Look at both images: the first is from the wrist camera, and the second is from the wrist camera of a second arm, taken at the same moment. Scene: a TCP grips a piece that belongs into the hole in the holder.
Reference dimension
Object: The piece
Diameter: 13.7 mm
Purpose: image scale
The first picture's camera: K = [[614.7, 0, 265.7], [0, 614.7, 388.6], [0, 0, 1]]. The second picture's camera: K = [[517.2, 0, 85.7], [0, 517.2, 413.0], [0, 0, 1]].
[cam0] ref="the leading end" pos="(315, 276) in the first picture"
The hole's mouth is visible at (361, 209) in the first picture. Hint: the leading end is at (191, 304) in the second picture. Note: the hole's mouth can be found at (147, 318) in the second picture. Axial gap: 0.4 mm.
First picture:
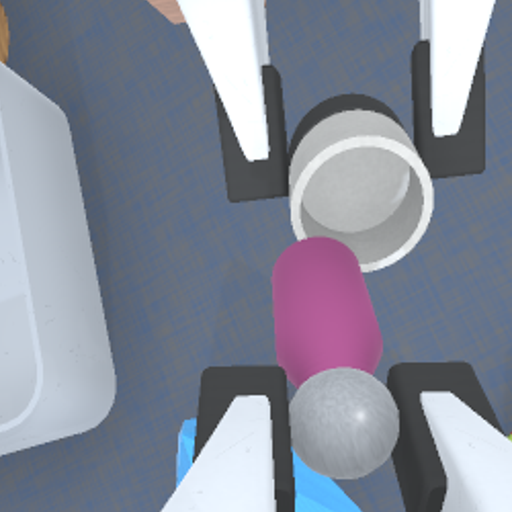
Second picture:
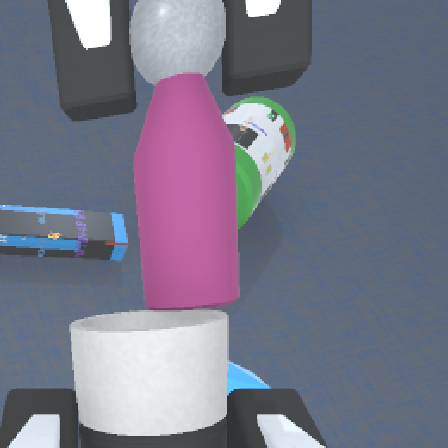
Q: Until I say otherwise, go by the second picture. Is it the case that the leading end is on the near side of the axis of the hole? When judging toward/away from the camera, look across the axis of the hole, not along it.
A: no

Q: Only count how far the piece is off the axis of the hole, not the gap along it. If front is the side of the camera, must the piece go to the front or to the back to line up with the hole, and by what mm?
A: To the front, 11 mm.

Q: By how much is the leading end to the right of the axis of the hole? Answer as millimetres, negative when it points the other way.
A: 6

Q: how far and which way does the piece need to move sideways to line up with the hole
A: 6 mm left

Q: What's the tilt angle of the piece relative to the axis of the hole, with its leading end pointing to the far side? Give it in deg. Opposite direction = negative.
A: 1

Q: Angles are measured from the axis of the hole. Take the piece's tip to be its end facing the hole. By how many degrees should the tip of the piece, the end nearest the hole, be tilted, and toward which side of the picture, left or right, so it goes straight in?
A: 2° to the left

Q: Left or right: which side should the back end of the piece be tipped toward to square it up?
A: Right

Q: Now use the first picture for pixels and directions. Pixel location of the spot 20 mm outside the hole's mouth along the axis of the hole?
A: (379, 276)

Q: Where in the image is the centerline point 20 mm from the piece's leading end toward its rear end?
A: (329, 350)

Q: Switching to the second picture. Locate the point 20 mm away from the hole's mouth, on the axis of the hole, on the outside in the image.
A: (139, 149)

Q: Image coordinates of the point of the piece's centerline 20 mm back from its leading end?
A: (183, 155)

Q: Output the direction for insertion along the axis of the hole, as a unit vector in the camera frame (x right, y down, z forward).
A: [0.08, 0.95, 0.30]

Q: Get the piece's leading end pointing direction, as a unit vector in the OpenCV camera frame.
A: [0.12, 0.95, 0.30]

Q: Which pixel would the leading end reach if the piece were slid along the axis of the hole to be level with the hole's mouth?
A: (191, 306)

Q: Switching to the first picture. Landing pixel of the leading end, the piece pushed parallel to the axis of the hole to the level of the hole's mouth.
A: (315, 275)
